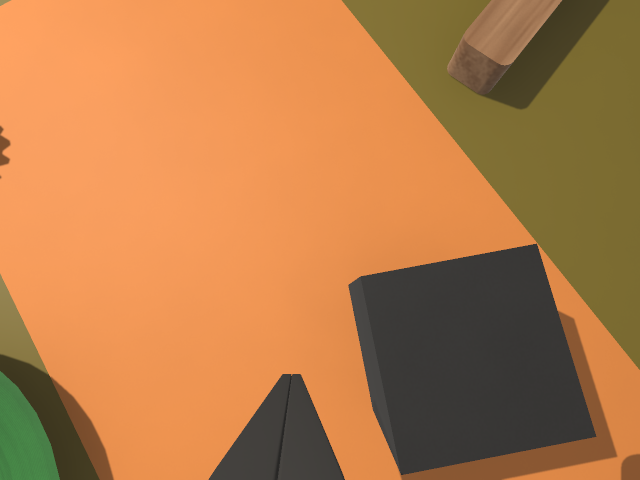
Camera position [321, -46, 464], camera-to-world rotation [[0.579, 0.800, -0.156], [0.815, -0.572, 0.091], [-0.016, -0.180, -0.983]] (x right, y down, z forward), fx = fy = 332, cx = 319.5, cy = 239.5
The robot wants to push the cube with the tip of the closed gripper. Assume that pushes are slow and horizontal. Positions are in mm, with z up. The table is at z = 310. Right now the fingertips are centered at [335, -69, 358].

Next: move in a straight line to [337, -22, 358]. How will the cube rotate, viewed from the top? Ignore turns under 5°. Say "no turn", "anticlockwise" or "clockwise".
clockwise

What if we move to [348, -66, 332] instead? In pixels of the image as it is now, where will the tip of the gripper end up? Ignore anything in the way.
[325, 391]
